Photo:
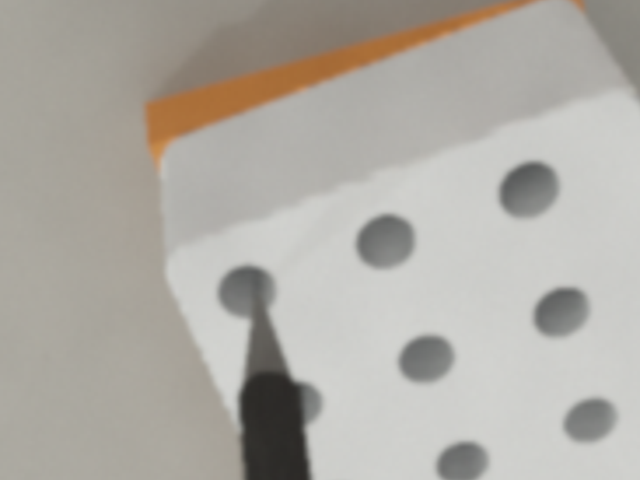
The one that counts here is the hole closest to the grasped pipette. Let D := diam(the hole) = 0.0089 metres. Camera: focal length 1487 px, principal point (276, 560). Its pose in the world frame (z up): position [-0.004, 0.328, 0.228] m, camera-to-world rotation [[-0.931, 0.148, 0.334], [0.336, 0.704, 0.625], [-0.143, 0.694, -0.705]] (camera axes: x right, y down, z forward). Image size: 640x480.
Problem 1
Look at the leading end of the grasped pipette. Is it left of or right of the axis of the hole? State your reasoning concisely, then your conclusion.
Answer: Tip at (258, 299), hole at (247, 292)
Gap along the axis ≈ 1.9 mm
Pushed straight in, it lands at (257, 292)
Its miss has a component of 10.0 px right
Scale that way ≈ 6.86 px/mm
Offset = 10.0 / 6.86 = 1.5 mm
Final answer: Right
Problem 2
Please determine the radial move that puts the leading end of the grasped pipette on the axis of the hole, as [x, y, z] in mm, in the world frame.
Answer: [1.3, -0.7, 0.3]
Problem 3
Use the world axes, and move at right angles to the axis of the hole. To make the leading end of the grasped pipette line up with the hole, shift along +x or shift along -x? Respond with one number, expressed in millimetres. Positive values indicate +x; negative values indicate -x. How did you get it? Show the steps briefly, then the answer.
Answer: Move right ≈ -1.5 mm, along [-0.95, 0.23, -0.23]
Move farther from the camera ≈ -0.3 mm, along [0.23, 0.97, 0.05]
x: -1.5 × -0.95 + -0.3 × 0.23 = 1.4 mm
Final answer: 1.4
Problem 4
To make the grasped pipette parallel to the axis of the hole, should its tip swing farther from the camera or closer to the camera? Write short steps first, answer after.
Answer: Tip at (258, 299)
30 mm back along its center line: (273, 434)
If it were straight, that would be at (275, 416)
The difference has a component of 17.4 px farther from the camera
At about 6.33 px/mm, that's 17.4 / 6.33 = 2.7 mm
Its rear end leans asin(2.7 / 30) = 5° that way, so its tip points closer to the camera
Final answer: Farther
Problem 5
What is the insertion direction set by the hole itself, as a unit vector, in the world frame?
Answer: [0.24, 0.00, -0.97]
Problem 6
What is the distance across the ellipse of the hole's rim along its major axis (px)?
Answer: 61
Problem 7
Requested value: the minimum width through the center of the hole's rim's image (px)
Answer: 53
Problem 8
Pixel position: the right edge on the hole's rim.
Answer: (277, 288)
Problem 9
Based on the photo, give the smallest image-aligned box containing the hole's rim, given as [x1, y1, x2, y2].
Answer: [216, 264, 277, 318]
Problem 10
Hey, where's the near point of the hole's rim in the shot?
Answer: (243, 265)
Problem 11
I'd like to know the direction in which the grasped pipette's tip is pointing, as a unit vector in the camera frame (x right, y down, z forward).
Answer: [-0.07, -0.71, 0.70]
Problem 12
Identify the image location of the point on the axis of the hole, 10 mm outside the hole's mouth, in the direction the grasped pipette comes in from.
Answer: (252, 328)
